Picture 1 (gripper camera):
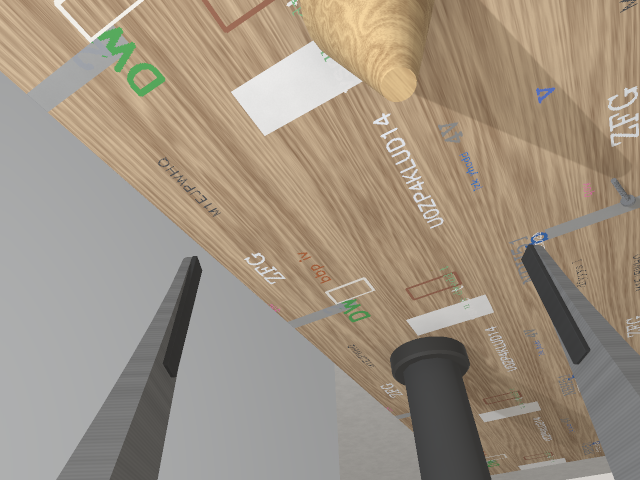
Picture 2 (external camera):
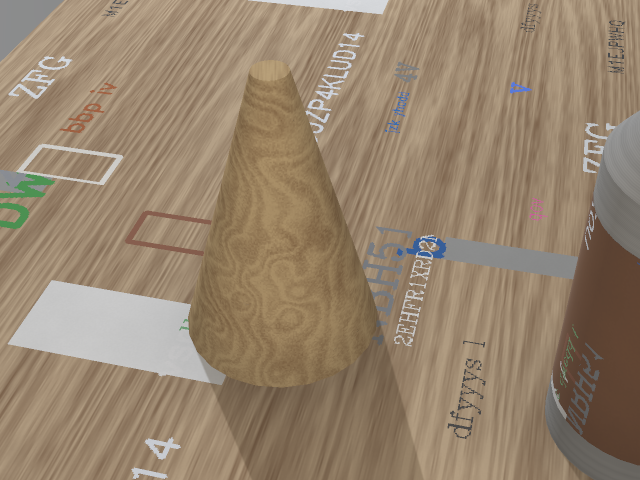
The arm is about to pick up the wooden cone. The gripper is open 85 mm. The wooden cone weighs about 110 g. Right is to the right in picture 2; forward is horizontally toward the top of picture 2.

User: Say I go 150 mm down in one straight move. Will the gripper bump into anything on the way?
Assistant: Yes
